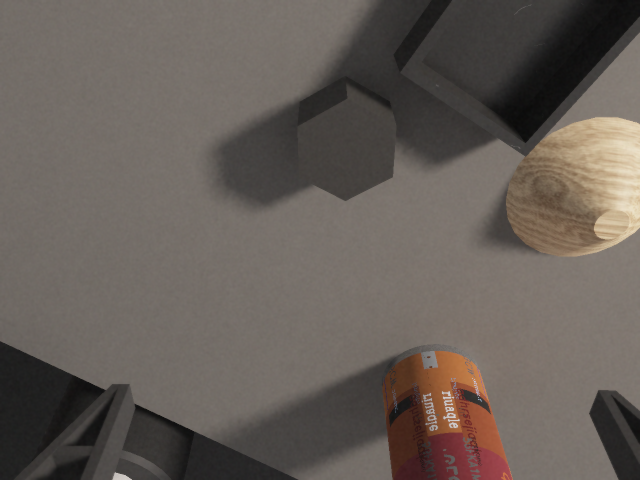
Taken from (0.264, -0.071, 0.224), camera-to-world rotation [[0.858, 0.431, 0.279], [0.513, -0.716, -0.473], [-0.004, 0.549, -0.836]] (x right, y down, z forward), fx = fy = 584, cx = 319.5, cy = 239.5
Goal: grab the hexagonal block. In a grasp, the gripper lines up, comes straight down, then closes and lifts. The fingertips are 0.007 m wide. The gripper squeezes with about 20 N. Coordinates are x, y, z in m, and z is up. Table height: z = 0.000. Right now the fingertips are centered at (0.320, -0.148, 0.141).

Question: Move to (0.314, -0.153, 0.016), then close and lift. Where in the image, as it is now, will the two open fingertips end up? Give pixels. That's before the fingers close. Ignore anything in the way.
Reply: (201, 150) and (448, 153)

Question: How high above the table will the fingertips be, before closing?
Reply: 0.016 m

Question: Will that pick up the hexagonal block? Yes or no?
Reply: Yes

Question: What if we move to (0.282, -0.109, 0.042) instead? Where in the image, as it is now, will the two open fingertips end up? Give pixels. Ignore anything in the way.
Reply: (149, 20) and (470, 25)

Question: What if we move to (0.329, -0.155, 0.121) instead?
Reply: (178, 365) and (569, 370)

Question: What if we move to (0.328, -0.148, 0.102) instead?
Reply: (201, 295) and (560, 299)

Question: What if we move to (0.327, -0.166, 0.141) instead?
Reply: (133, 456) and (557, 461)

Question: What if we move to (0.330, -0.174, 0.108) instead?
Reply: (163, 372) and (504, 376)
